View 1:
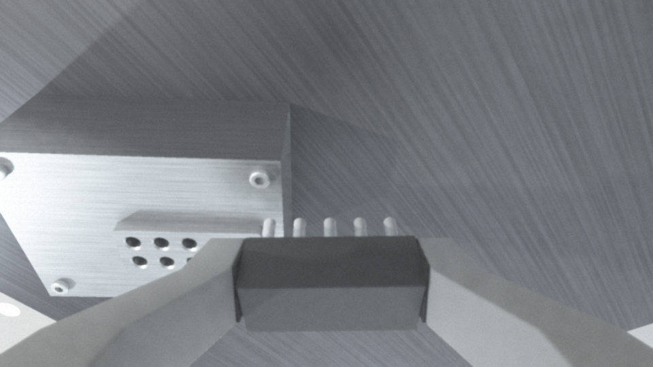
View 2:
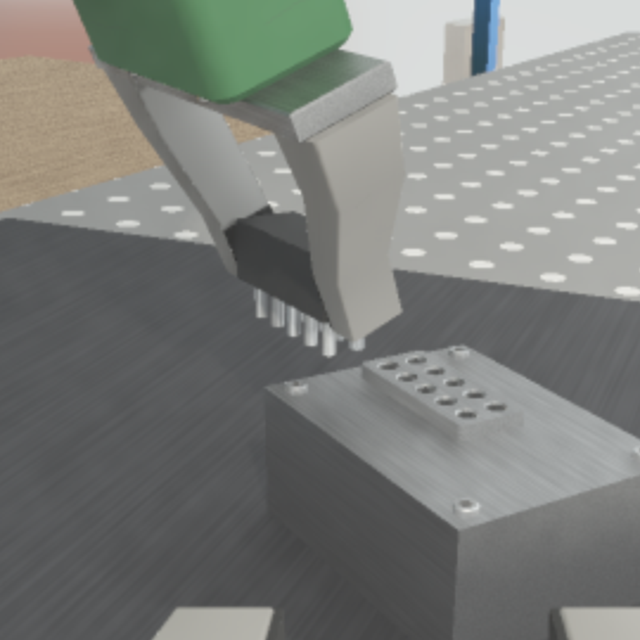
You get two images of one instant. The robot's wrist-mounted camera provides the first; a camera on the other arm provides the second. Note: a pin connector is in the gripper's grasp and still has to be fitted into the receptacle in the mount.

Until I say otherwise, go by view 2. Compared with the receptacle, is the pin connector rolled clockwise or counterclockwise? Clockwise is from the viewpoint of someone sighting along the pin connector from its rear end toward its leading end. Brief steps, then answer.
Across its leading end, its midline runs from (288,335) to (326,327)
Matched to the receptacle, that would run from (288,335) to (327,328)
So it's rolled about 2° counterclockwise
=> counterclockwise
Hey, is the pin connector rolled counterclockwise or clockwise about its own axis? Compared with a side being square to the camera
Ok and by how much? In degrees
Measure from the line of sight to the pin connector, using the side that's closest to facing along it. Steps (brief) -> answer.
Across its leading end, its midline runs from (288,335) to (326,327)
Square to the camera, that would run from (285,331) to (329,331)
So it's rolled about 31° counterclockwise
=> counterclockwise, 31°
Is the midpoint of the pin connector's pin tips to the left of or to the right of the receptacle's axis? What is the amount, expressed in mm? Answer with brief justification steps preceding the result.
Leading end at (307,331), receptacle at (440,385)
Gap along the axis ≈ 2.3 mm
Pushed straight in, it lands at (307,340)
Its miss has a component of 132.9 px left
Scale that way ≈ 4.16 px/mm
Offset = 132.9 / 4.16 = 31.9 mm
=> left, 31.9 mm
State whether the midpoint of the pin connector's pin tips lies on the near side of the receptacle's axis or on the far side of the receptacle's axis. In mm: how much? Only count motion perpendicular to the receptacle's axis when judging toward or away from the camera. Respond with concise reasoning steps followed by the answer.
View 2: leading end at (307,331), receptacle at (440,385)
View 1: leading end at (330,232), receptacle at (191,254)
Let g be the gap along the axis, d the offset away from view 2's camera, and s the offset to the right in view 2
s ≈ -32.0 mm
In view 2 it looks 11.9 mm out along the axis: 0.92 g + 0.38 d + 0.02 s = 11.9
In view 1 it looks 32.8 mm across the axis (right is positive): 0.98 d - 0.18 s = 32.8
Solving: g = 2.2 mm, d = 27.6 mm
=> far side, 27.6 mm
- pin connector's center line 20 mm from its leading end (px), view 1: (331,292)
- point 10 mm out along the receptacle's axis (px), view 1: (182,281)
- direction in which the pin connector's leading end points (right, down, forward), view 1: [-0.02, -0.62, 0.78]
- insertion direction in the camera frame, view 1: [-0.01, -0.61, 0.79]
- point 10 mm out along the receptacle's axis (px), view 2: (442,344)
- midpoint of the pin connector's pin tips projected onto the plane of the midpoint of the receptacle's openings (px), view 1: (329,226)
